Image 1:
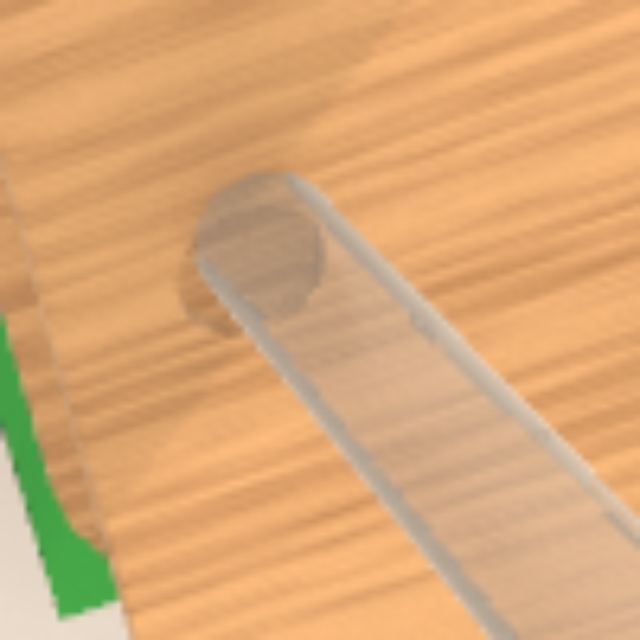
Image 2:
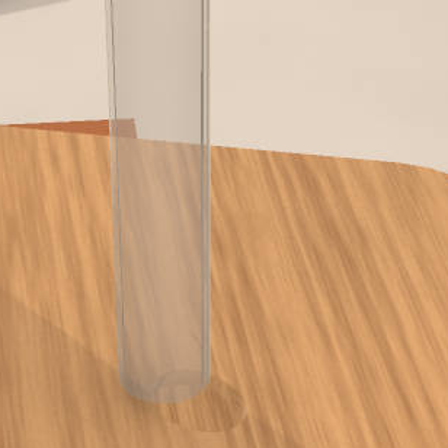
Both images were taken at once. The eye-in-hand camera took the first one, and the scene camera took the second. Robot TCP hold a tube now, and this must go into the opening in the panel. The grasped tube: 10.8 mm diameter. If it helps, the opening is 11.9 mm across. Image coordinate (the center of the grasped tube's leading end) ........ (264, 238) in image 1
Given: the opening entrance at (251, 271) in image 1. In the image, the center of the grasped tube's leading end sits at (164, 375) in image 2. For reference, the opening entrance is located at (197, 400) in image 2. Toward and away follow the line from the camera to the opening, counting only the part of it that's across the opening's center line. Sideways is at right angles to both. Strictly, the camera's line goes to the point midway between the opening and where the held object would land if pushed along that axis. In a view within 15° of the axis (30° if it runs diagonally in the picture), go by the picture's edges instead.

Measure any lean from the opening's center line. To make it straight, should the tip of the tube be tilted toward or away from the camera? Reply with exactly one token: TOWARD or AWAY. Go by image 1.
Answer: TOWARD

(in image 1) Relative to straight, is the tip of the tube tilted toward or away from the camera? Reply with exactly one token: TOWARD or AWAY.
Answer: AWAY

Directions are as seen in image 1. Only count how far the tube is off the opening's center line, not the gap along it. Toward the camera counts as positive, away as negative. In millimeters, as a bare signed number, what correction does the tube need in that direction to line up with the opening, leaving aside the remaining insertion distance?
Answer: -4.2
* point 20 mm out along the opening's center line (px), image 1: (340, 417)
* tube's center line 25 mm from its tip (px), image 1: (369, 358)
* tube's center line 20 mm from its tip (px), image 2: (161, 236)
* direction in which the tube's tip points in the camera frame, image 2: [0.12, 0.79, 0.60]
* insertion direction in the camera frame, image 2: [-0.11, 0.79, 0.61]
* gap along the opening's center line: 2.7 mm
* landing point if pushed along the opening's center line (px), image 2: (159, 392)
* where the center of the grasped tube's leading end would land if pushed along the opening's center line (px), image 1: (252, 220)
